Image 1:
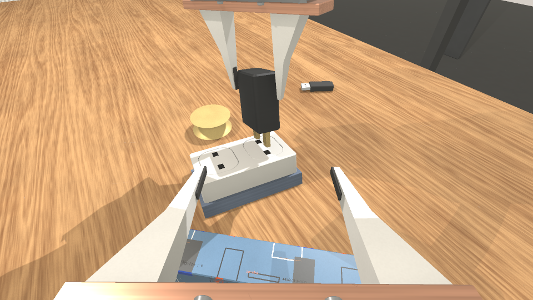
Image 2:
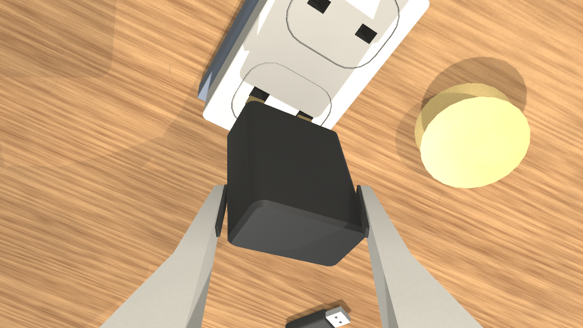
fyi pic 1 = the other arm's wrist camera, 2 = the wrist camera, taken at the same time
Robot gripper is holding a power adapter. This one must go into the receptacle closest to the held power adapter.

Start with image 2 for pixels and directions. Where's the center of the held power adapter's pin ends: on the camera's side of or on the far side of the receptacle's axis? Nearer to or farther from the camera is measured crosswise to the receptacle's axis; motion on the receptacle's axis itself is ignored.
camera's side
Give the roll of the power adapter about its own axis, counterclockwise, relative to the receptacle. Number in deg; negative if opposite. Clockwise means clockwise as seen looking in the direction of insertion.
3.3
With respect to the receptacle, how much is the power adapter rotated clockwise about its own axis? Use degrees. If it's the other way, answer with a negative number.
-3.3
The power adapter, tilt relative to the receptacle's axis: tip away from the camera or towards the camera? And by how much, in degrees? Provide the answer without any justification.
towards, 7.0 degrees
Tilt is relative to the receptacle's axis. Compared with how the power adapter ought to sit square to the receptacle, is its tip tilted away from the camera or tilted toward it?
Toward it
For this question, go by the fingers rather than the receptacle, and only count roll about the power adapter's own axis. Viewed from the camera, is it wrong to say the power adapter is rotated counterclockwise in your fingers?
Yes
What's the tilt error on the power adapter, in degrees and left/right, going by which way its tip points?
2.7° left
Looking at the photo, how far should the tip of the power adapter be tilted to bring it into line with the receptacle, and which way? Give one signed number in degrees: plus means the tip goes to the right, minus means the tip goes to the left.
2.7°
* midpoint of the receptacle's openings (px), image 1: [262, 146]
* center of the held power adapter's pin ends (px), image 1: [261, 142]
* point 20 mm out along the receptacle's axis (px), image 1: [260, 127]
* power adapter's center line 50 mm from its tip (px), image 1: [257, 87]
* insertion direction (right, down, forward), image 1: [0.09, 0.84, 0.53]
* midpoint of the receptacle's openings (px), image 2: [281, 106]
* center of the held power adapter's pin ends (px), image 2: [279, 110]
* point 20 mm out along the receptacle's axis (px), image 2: [284, 132]
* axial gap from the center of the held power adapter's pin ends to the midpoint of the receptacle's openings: 6.7 mm
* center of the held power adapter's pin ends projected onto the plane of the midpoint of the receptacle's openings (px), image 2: [278, 102]
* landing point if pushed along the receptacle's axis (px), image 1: [262, 148]
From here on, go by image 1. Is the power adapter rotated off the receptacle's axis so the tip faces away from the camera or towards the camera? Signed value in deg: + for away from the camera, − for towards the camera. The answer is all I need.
-7.2
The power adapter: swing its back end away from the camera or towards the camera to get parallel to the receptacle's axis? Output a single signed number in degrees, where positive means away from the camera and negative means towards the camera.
-7.2
